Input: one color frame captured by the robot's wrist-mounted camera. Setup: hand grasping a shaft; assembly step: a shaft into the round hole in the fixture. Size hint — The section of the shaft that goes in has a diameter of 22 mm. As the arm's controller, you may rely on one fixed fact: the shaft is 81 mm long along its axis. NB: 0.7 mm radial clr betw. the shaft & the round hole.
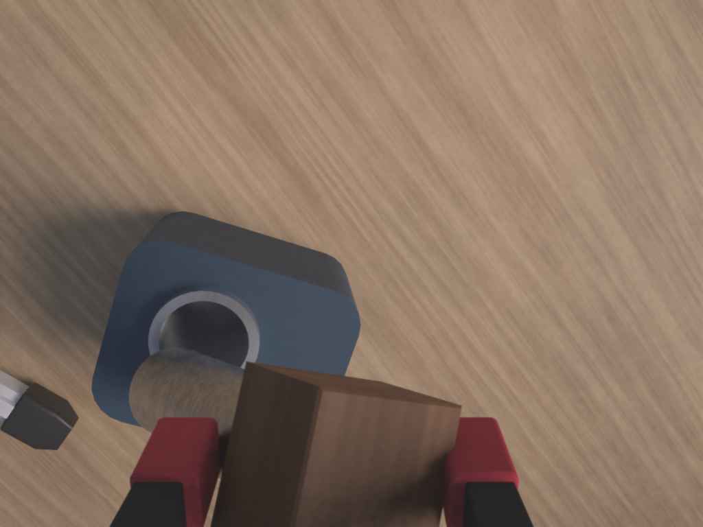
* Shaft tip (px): [172, 391]
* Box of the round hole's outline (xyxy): [159, 301, 248, 383]

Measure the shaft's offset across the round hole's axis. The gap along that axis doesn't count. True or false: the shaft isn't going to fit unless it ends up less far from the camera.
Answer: True

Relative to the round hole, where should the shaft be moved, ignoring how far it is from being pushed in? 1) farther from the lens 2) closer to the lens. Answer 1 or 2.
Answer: 2
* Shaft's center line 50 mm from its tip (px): [276, 443]

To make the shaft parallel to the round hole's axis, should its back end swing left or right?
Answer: Left
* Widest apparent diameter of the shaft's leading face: 92 px
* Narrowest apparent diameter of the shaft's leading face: 80 px
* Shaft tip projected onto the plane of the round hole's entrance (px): [179, 371]

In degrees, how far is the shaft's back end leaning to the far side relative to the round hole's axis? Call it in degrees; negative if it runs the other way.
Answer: -21

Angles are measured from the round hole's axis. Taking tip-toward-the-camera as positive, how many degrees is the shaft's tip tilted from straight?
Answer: -21 degrees
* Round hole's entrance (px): [204, 343]
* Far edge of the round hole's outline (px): [191, 382]
